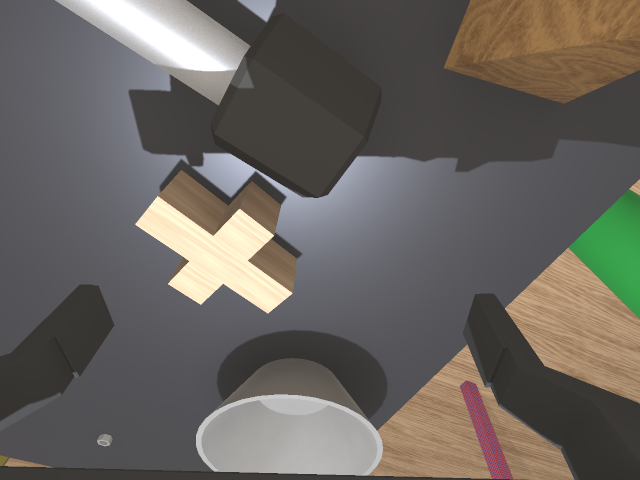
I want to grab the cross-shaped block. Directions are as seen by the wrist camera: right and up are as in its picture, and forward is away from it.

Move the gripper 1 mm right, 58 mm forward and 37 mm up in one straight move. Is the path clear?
No.

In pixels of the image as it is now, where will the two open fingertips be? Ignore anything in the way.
(184, 200) and (418, 205)

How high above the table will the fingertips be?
20 mm

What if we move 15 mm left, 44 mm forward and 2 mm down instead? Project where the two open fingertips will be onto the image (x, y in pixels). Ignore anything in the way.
(132, 292) and (389, 298)

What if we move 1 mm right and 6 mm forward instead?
(123, 302) and (464, 309)

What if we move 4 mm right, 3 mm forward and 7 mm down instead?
(126, 326) and (479, 334)
